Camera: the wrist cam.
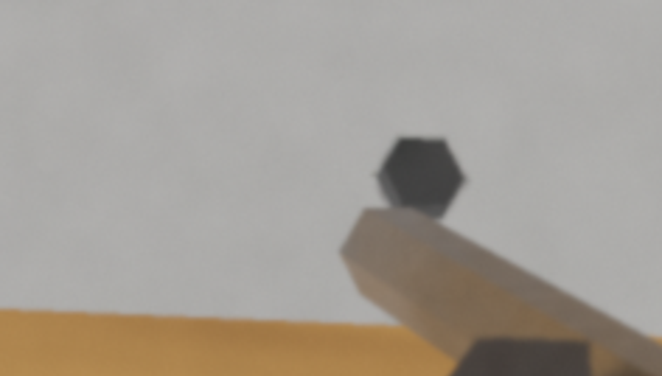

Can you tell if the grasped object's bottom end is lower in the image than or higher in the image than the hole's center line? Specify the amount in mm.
higher, 2 mm
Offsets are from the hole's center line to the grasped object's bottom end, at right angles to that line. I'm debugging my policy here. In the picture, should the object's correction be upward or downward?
Downward
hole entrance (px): (420, 178)
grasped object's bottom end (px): (383, 249)
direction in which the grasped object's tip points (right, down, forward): [-0.37, 0.03, 0.93]
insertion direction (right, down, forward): [0.00, 0.06, 1.00]
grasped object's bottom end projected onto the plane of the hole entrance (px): (423, 148)
